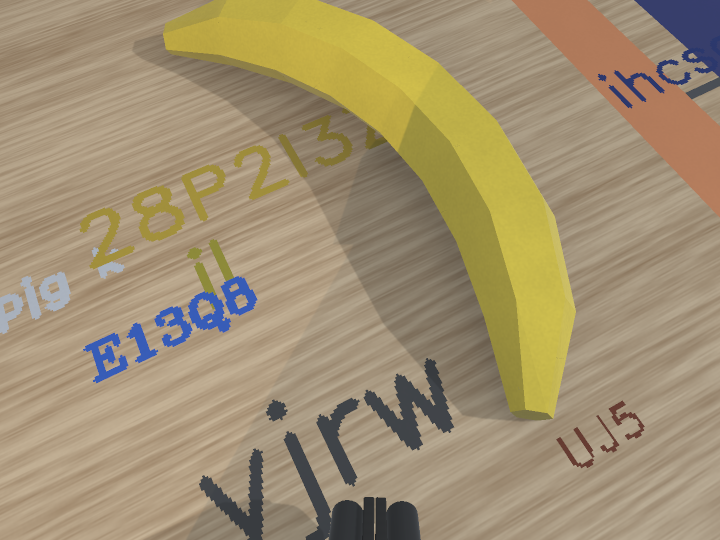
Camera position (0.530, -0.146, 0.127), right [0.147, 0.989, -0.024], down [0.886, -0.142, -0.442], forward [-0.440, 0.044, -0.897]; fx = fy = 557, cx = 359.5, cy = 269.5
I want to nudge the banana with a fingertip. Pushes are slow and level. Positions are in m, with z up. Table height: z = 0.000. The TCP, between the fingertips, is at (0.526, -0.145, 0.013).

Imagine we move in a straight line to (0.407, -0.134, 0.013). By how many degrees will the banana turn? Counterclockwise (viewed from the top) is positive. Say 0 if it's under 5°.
-9

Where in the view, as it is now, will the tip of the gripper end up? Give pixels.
(347, 58)
